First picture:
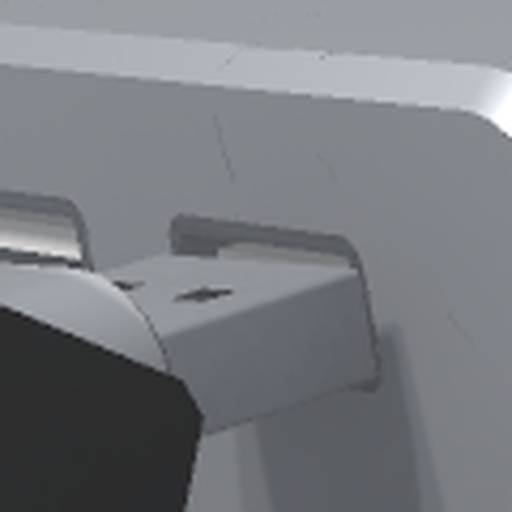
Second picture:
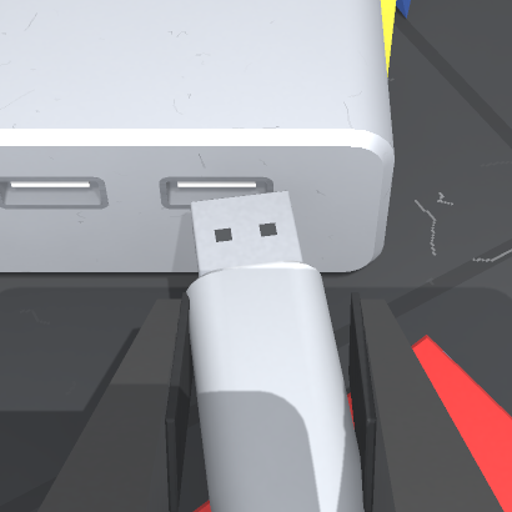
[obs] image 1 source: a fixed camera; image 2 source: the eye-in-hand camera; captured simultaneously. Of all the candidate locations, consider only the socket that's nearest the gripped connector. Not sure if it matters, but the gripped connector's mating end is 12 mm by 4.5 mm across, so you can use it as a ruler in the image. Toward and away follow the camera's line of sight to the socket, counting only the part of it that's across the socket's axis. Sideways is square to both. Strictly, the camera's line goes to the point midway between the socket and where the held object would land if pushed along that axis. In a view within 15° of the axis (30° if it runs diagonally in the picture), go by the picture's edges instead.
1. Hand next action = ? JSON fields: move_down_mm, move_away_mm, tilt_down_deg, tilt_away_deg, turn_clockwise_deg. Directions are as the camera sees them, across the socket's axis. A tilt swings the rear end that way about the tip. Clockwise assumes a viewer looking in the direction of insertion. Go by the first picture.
{"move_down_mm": -0.5, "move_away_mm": 2.9, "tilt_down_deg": -1, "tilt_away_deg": 9, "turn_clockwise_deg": 0}

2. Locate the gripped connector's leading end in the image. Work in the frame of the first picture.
[269, 314]

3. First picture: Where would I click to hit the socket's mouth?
[273, 301]

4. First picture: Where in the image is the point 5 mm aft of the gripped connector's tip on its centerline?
[180, 343]

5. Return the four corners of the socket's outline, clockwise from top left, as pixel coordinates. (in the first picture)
[179, 232], [349, 256], [372, 373], [200, 343]

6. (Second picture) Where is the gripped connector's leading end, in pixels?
[239, 206]

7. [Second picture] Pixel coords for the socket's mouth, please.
[216, 193]

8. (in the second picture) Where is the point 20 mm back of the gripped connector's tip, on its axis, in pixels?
[263, 347]

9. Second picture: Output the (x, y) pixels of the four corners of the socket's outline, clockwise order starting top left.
[165, 181], [266, 181], [266, 204], [168, 204]

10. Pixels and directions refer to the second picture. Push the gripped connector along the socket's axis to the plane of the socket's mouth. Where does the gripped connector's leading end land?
[240, 191]

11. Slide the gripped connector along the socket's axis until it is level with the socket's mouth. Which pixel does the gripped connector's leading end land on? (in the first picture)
[313, 301]
